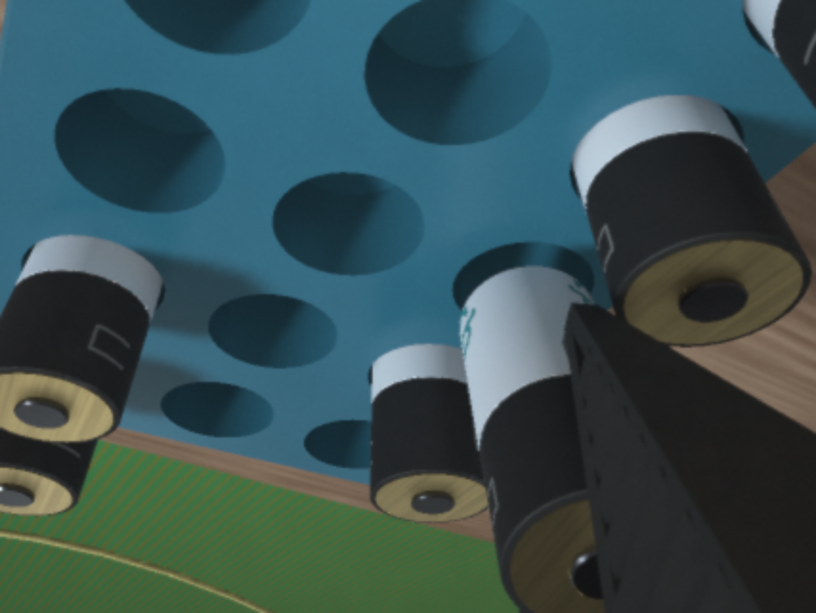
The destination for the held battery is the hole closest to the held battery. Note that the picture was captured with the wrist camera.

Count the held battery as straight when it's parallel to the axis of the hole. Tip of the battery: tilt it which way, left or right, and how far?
5° to the right
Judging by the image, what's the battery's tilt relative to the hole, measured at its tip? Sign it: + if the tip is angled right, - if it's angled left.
-5°
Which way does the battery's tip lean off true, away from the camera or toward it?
Away
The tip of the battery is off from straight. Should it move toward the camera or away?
toward
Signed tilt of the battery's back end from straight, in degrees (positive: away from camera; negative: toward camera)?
-19°
